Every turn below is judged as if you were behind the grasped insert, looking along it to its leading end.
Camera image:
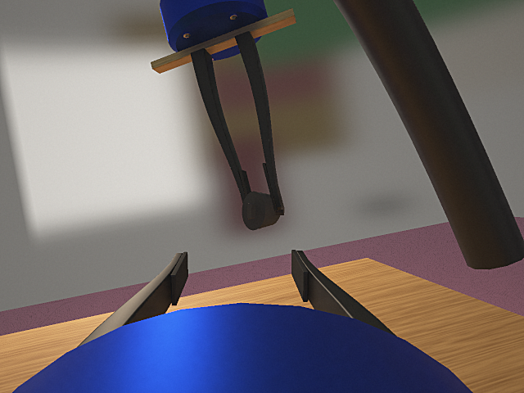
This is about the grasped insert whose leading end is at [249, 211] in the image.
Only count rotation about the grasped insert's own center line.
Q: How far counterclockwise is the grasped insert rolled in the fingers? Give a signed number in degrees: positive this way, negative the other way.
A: +17
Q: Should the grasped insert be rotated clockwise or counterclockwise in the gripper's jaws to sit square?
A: clockwise
